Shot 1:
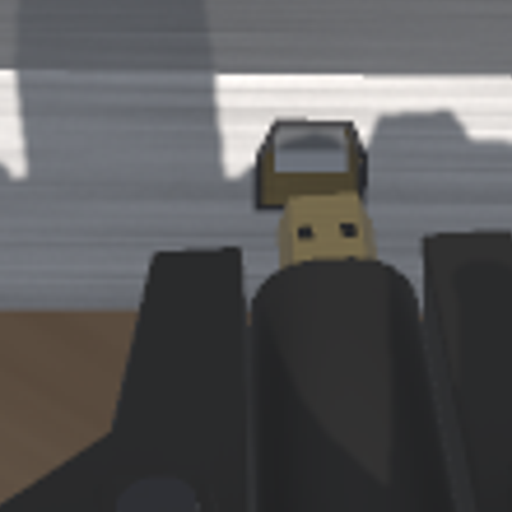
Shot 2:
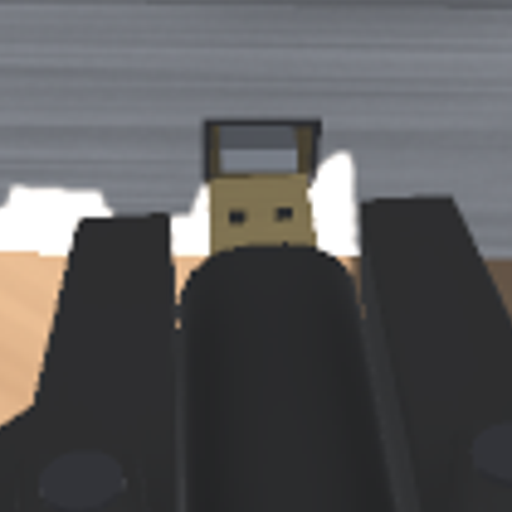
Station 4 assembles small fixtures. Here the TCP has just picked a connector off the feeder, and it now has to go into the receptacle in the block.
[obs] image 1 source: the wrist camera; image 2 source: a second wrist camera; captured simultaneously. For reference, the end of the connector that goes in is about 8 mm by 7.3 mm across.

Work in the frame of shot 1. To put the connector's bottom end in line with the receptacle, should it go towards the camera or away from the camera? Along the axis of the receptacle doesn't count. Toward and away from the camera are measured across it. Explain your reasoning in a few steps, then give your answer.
Shot 1: leading end at (324, 231), receptacle at (311, 166)
Shot 2: leading end at (258, 214), receptacle at (260, 165)
Let g be the gap along the axis, d the offset away from shot 1's camera, and s the offset to the right in shot 1
s ≈ 0.6 mm
In shot 1 it looks 5.4 mm out along the axis: 0.51 g + 0.86 d = 5.4
In shot 2 it looks 3.8 mm out along the axis: 0.53 g - 0.85 d - 0.01 s = 3.8
Solving: g = 8.8 mm, d = 1.0 mm
Answer: Towards
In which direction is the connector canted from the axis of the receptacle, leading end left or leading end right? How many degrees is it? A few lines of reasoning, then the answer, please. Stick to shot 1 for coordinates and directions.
Leading end at (324, 231)
30 mm back along its center line: (351, 478)
If it were straight, that would be at (351, 478)
The difference has a component of 0.0 px left
At about 14.84 px/mm, that's 0.0 / 14.84 = 0.0 mm
Its rear end leans asin(0.0 / 30) = 0° that way
Answer: 0°
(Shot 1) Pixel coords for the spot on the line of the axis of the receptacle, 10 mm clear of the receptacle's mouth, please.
(317, 228)
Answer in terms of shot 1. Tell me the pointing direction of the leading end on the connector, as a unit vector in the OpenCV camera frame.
[-0.02, -0.36, 0.93]
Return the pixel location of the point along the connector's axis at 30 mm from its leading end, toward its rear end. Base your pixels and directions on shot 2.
(286, 473)
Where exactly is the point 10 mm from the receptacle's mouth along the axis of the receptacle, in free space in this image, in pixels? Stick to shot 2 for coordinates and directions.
(267, 232)
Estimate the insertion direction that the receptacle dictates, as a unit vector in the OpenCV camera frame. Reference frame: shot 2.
[-0.02, -0.36, 0.93]
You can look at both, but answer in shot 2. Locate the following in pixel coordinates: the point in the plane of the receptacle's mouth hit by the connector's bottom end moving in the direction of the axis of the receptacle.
(252, 155)
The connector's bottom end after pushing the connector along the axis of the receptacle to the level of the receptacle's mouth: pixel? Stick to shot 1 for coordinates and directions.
(318, 175)
